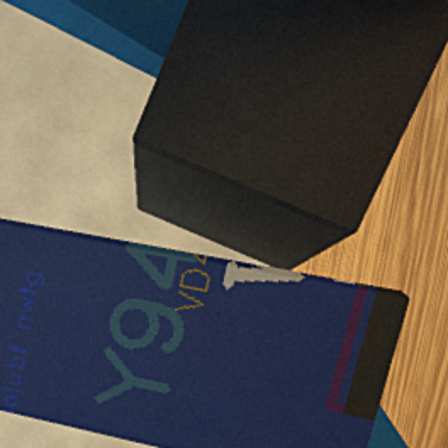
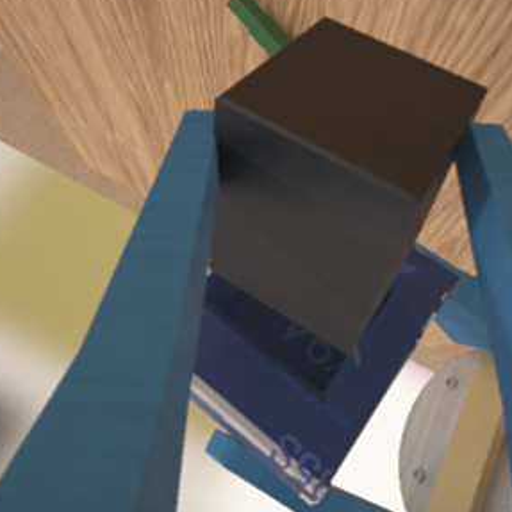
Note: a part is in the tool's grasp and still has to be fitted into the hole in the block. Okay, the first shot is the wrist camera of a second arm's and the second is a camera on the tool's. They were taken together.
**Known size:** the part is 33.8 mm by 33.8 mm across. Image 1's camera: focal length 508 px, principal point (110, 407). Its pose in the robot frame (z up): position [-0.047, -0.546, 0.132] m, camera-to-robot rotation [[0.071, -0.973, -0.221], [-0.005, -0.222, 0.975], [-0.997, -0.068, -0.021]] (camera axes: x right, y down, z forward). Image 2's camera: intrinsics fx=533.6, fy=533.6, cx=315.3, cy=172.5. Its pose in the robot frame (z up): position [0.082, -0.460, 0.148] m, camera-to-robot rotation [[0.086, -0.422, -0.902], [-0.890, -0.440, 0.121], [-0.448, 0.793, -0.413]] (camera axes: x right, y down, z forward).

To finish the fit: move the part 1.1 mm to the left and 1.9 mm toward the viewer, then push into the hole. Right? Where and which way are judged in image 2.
No. Tilt the part's back end 2° to the left and 12° toward the viewer, pivoting on its leading end. Roll it 5° clockwise, as seen from its back end. Then make that move, and slide it straight in.

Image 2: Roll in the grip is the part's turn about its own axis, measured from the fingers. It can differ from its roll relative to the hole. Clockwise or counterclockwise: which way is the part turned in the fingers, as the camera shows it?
clockwise

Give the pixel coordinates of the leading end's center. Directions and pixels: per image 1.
(223, 220)

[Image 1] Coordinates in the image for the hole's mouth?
(197, 281)

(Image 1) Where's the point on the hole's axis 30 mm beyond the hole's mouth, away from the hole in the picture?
(237, 100)

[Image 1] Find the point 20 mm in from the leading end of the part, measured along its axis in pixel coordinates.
(274, 106)

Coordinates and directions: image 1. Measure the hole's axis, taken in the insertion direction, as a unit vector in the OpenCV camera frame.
[-0.20, 0.97, 0.15]

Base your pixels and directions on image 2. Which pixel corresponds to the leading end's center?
(317, 256)

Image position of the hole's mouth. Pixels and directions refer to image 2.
(307, 282)

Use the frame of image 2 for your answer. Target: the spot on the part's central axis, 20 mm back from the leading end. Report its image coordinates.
(333, 197)

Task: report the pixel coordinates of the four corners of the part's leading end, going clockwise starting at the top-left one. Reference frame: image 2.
(294, 181), (411, 244), (347, 353), (213, 269)

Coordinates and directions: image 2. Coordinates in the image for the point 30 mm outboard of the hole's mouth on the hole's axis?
(319, 222)

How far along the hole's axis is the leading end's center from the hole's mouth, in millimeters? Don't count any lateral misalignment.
10.8 mm

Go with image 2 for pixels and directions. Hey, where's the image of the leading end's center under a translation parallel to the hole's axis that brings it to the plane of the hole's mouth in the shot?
(313, 275)

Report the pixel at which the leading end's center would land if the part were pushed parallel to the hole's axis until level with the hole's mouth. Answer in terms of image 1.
(209, 283)
